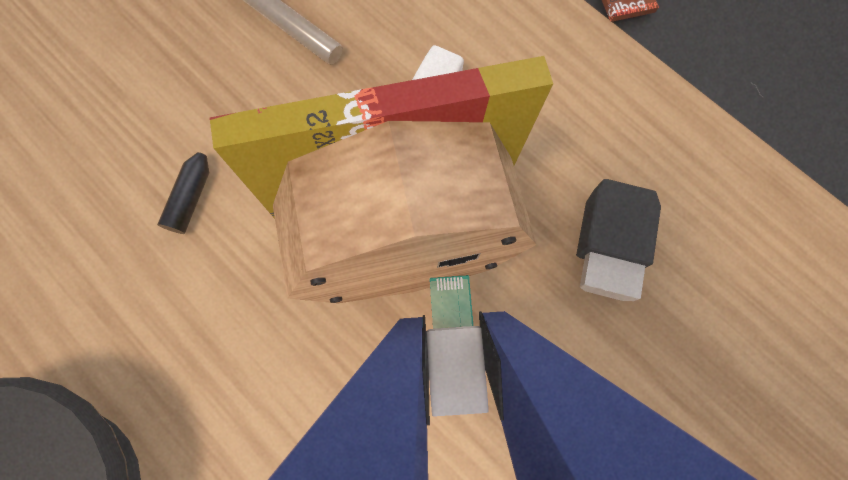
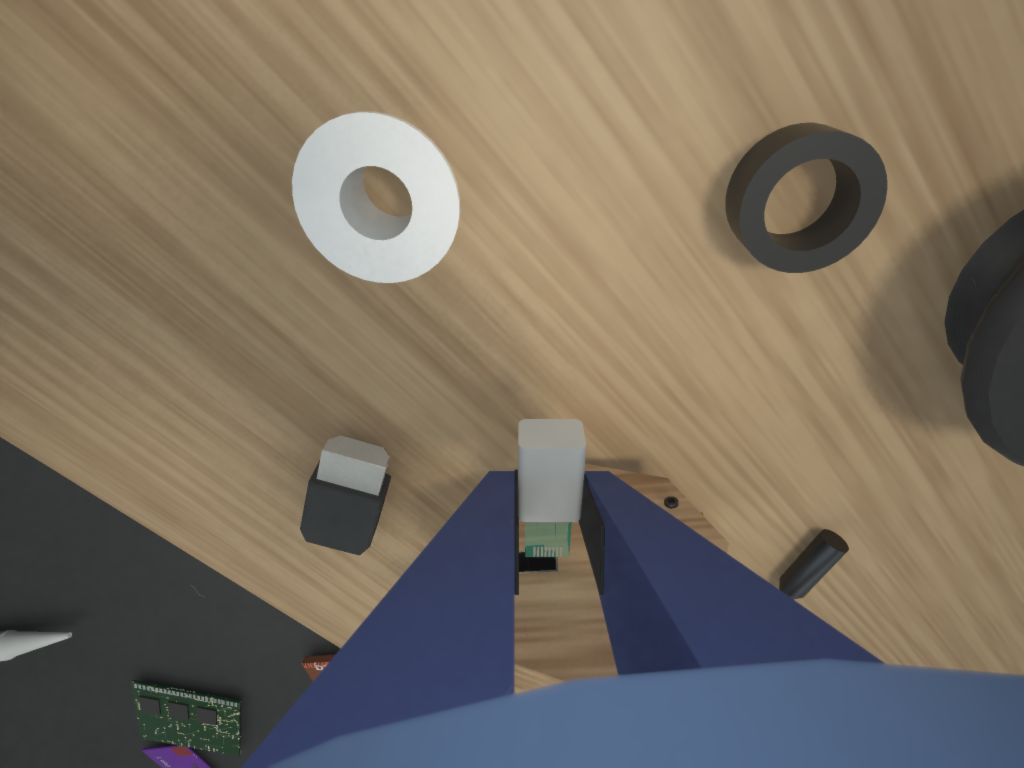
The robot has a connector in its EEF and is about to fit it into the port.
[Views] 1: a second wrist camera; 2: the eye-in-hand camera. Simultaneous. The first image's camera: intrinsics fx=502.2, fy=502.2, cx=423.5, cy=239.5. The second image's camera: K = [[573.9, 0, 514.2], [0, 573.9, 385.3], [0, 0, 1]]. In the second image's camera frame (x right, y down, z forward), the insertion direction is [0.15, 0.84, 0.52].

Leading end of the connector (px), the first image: [449, 278]
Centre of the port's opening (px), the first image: [458, 260]
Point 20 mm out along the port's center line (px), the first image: [474, 325]
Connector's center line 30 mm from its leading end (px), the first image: [457, 382]
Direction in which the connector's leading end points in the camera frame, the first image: [-0.07, -0.97, 0.25]
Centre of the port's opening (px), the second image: [534, 561]
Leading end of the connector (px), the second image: [546, 547]
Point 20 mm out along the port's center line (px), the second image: [523, 508]
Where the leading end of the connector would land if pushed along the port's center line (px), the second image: [548, 559]
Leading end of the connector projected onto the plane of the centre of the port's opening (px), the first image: [445, 263]
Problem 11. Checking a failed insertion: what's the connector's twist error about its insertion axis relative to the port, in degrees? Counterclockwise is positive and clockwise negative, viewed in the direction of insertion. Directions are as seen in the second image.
3°
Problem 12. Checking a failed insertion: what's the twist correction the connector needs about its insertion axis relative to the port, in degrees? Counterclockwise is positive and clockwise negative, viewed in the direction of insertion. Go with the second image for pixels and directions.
-3°
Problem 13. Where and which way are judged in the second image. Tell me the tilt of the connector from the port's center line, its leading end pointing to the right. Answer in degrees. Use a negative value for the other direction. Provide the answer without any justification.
-9
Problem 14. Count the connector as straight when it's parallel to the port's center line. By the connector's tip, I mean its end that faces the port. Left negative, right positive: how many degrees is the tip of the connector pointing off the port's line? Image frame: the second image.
-9°
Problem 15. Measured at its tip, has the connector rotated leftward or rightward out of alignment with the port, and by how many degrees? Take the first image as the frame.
Rightward, 9°
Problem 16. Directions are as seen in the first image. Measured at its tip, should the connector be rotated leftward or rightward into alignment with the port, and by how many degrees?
Leftward, 9°
